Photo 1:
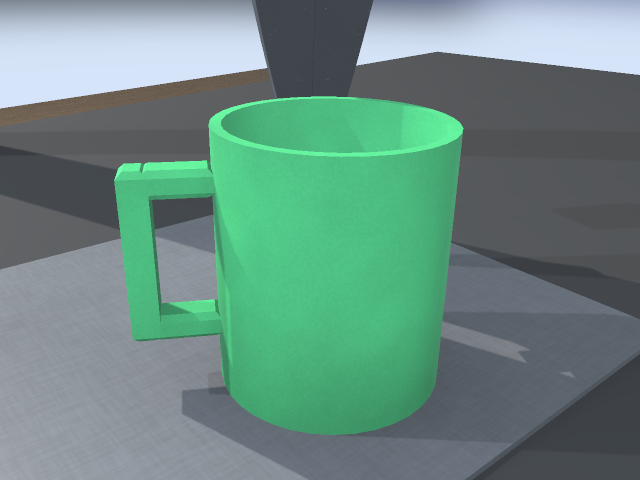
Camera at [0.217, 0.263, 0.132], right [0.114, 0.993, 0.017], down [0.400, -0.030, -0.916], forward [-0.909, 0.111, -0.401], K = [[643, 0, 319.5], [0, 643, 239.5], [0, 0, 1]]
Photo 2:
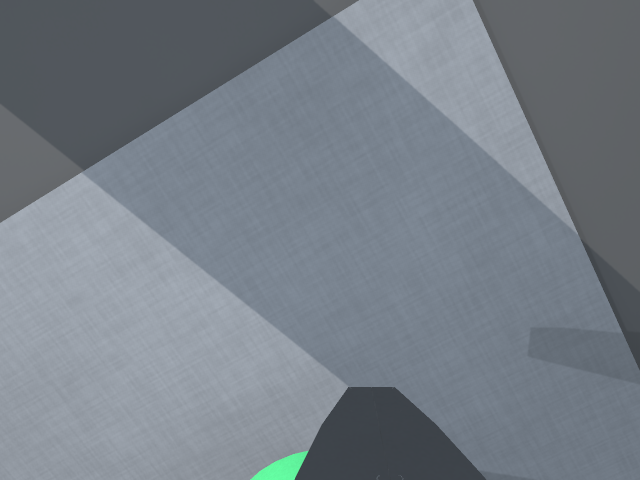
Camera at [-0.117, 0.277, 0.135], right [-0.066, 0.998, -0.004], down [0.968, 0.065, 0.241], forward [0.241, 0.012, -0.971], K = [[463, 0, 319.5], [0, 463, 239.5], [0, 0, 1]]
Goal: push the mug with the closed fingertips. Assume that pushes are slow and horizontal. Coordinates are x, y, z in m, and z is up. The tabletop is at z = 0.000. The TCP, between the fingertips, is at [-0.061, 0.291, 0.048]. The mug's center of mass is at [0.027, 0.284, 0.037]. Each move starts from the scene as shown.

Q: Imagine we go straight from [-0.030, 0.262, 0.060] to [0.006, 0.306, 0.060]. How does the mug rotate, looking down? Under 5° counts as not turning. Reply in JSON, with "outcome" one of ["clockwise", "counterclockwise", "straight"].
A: {"outcome": "clockwise"}

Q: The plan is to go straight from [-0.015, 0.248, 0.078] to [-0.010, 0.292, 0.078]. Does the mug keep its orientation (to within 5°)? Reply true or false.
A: false

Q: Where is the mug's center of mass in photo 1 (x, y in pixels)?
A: [313, 270]

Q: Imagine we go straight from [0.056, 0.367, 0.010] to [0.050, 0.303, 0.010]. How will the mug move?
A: It slides, and turns clockwise by about 30° (seen from above).
